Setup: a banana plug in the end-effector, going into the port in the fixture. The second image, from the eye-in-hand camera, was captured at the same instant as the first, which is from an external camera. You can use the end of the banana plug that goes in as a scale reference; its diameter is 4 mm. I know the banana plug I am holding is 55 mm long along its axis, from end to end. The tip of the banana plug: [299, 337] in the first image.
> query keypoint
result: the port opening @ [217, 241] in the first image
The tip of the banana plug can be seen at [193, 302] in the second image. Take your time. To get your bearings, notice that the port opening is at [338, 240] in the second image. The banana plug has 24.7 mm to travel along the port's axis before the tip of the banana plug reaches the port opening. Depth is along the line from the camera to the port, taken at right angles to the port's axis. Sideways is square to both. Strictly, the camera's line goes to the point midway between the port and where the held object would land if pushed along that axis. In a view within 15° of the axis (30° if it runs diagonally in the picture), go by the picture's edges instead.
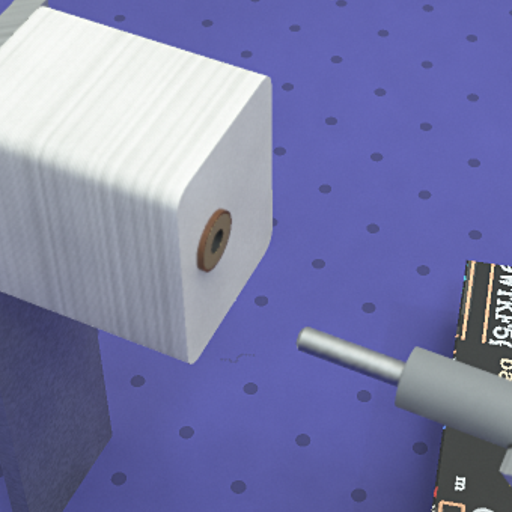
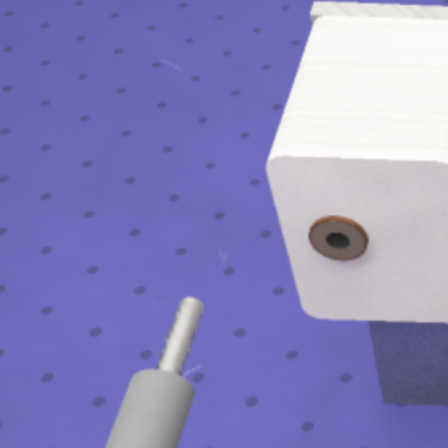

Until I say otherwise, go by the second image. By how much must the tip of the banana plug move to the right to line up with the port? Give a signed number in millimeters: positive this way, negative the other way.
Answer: 21.2

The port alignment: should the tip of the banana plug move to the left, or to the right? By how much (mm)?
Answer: right, 21.2 mm

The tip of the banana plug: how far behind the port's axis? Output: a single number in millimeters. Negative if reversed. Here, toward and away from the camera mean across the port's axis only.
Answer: -1.0

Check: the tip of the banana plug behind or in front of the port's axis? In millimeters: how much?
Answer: in front, 1.0 mm
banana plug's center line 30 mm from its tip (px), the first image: [480, 403]
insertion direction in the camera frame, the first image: [-0.91, -0.30, 0.28]
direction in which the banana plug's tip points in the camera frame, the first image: [-0.91, -0.30, 0.27]
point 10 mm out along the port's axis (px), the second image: [329, 277]
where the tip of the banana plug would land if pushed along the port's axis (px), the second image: [228, 204]
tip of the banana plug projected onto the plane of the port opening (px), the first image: [160, 285]

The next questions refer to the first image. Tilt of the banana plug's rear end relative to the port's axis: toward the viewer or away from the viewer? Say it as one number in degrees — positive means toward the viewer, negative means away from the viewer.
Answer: 0
